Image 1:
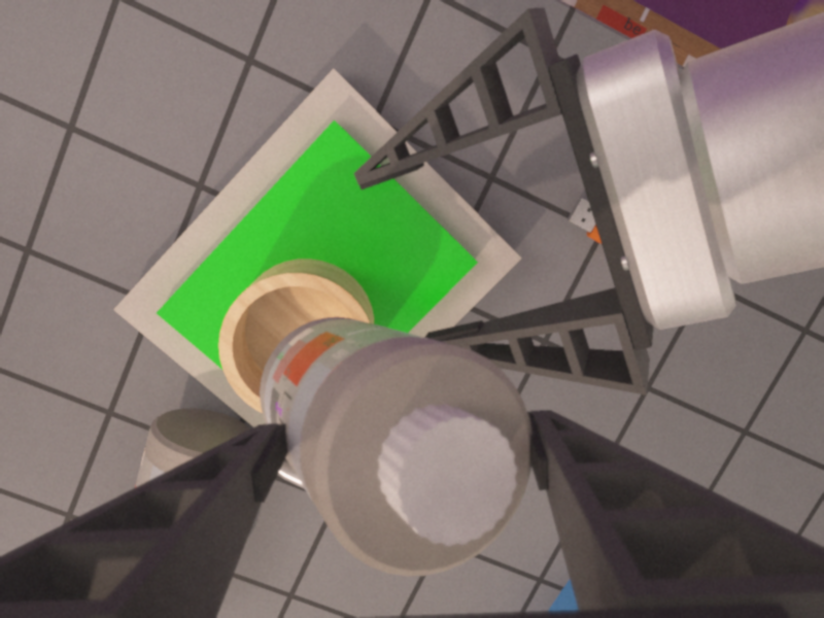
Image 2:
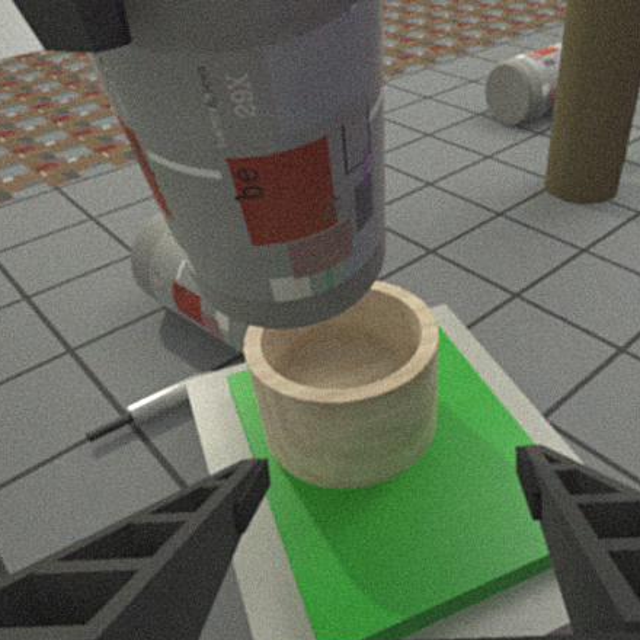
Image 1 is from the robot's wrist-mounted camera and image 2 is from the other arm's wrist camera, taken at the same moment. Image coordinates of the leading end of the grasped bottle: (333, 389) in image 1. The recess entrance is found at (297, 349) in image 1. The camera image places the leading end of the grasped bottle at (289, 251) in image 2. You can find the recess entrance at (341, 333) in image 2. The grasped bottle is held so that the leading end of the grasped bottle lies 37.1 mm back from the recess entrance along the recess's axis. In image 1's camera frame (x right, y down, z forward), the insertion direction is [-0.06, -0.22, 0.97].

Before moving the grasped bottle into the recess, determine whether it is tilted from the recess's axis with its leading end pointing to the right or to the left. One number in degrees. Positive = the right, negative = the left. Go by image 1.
-13.6
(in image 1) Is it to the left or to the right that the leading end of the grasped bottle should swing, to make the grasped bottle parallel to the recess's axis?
Right
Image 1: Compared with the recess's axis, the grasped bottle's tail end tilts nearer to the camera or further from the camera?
Nearer
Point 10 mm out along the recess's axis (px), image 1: (294, 356)
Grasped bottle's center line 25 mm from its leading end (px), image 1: (353, 404)
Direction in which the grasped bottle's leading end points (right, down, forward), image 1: [-0.35, -0.05, 0.94]
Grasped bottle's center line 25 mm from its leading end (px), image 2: (272, 176)
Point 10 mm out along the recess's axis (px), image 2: (338, 306)
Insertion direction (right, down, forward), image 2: [0.03, 0.76, 0.65]
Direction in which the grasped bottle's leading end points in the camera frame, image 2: [-0.01, 0.50, 0.86]
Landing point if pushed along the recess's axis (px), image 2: (308, 363)
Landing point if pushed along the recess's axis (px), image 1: (339, 356)
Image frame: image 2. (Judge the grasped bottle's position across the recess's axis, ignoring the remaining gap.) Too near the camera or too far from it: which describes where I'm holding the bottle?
Too near the camera.
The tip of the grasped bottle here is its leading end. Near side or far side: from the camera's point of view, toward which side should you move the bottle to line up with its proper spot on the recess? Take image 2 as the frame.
Far side
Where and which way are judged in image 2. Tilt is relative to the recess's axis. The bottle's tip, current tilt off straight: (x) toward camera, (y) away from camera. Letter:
y
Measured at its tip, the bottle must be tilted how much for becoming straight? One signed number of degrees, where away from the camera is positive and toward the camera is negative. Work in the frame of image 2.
-19.1°
